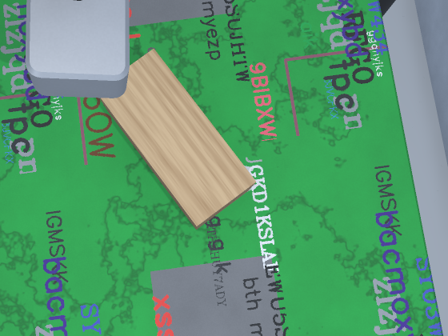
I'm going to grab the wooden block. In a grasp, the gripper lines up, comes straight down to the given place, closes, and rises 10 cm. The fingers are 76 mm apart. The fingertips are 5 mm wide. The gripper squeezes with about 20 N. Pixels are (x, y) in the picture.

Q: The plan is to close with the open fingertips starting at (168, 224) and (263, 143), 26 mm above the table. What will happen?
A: It's held firmly, and lifts cleanly.
